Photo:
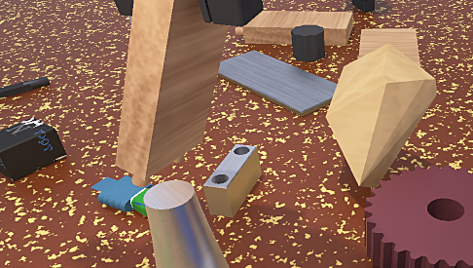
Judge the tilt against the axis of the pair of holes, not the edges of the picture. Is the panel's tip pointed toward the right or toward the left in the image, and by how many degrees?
Toward the left, 21.7°

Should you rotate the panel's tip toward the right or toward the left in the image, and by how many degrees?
Toward the right, 21.7°

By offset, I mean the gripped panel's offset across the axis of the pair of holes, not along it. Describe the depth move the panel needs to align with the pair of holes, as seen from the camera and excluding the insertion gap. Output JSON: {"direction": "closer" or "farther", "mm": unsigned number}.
{"direction": "farther", "mm": 9.1}

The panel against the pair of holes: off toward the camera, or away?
toward the camera

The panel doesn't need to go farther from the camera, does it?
Yes, it does.

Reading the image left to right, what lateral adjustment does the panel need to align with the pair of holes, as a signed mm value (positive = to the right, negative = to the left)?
+24.9 mm

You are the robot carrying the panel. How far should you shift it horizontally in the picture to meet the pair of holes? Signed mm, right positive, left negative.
+24.9 mm

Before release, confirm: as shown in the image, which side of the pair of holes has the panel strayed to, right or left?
Left

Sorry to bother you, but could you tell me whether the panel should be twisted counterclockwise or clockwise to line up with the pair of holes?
Counterclockwise
